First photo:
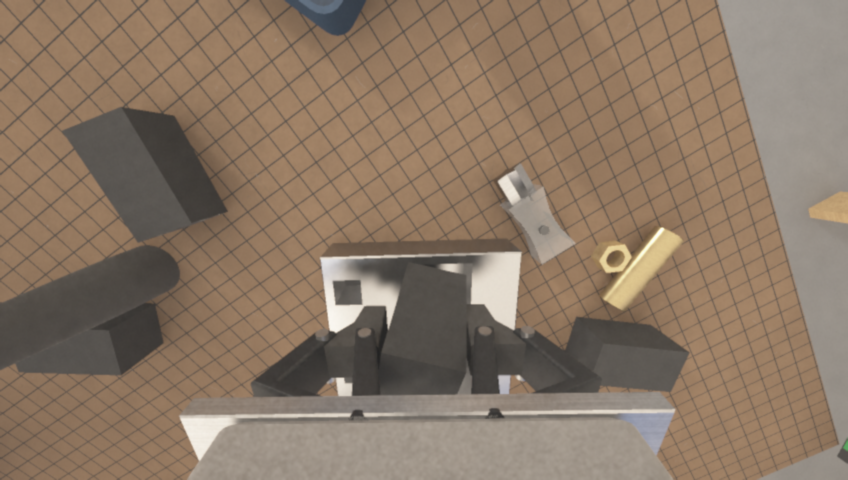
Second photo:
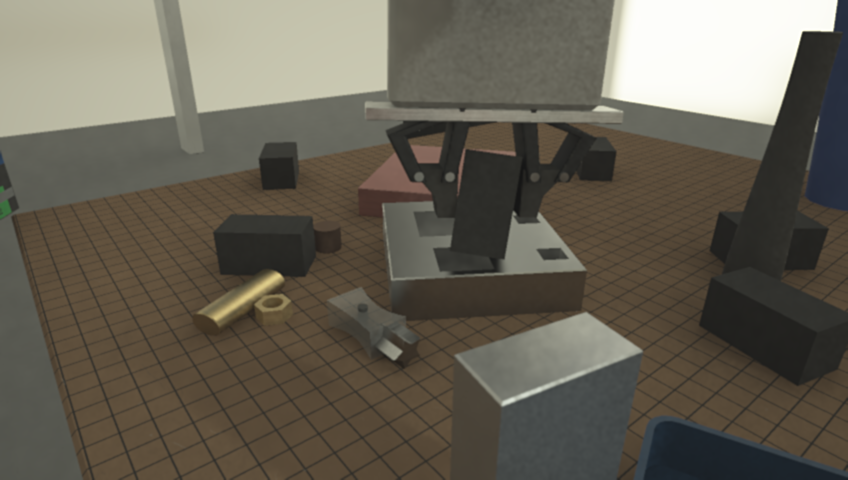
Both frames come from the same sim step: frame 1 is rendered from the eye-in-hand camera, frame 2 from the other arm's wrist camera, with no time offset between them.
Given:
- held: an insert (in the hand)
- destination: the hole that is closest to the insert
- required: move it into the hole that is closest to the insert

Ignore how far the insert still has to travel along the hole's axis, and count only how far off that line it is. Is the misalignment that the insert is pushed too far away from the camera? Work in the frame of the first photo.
No

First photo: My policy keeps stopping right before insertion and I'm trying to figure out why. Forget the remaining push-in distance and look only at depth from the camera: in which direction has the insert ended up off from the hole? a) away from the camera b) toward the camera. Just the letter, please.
b

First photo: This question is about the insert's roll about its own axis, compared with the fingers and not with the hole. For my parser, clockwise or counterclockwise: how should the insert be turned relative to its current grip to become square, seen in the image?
counterclockwise

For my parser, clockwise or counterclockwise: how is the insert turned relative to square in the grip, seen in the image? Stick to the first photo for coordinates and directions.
clockwise

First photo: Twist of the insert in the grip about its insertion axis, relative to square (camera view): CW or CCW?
CW

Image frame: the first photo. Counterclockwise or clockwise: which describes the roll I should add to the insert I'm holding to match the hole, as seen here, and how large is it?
Counterclockwise, 12°.

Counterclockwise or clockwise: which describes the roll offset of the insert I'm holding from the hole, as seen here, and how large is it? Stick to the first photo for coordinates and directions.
Clockwise, 12°.

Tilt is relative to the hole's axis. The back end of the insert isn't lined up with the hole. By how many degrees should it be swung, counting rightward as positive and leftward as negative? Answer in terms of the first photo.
+12°

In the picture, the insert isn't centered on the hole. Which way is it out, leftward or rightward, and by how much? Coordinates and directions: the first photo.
Leftward, 6.4 mm

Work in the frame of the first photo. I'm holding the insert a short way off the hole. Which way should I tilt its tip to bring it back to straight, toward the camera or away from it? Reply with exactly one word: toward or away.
away

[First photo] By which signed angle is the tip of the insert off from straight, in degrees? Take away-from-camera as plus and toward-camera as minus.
-12°
